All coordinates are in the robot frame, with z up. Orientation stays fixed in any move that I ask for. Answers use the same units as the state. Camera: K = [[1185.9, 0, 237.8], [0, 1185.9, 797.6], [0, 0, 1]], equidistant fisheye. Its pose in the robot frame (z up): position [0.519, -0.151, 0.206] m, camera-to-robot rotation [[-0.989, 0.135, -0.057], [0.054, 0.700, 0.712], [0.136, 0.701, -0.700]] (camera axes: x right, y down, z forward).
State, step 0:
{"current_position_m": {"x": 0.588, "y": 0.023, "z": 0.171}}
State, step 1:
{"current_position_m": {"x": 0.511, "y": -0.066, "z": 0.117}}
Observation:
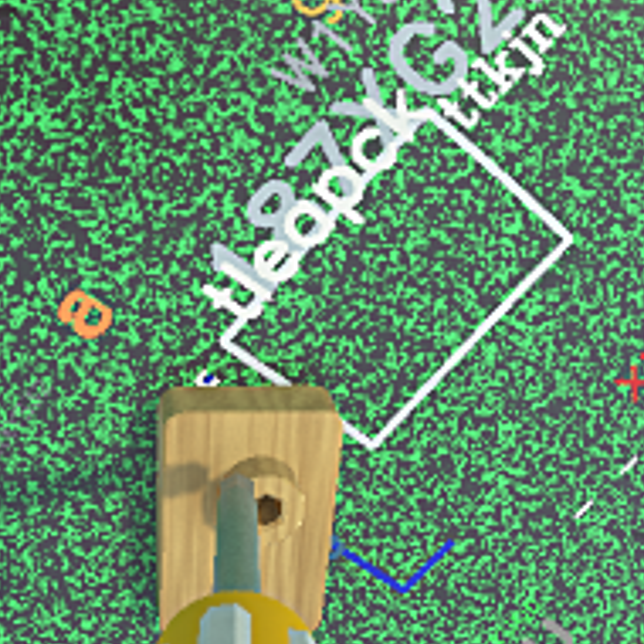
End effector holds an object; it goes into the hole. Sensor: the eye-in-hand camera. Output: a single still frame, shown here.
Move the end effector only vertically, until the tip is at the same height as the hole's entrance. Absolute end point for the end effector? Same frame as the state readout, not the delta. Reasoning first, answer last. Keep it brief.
Now at {"x": 0.511, "y": -0.066, "z": 0.117}
Move by {"x": 0.000, "y": 0.000, "z": -0.005}
x: 0.511 + 0.000 = 0.511
y: -0.066 + 0.000 = -0.066
z: 0.117 - 0.005 = 0.112
Final answer: {"x": 0.511, "y": -0.066, "z": 0.112}
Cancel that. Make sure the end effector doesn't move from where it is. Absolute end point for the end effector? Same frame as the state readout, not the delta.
{"x": 0.511, "y": -0.066, "z": 0.117}
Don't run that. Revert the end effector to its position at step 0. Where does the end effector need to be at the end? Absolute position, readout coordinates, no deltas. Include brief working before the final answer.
Now at {"x": 0.511, "y": -0.066, "z": 0.117}
Move by {"x": 0.077, "y": 0.089, "z": 0.054}
x: 0.511 + 0.077 = 0.588
y: -0.066 + 0.089 = 0.023
z: 0.117 + 0.054 = 0.171
Final answer: {"x": 0.588, "y": 0.023, "z": 0.171}
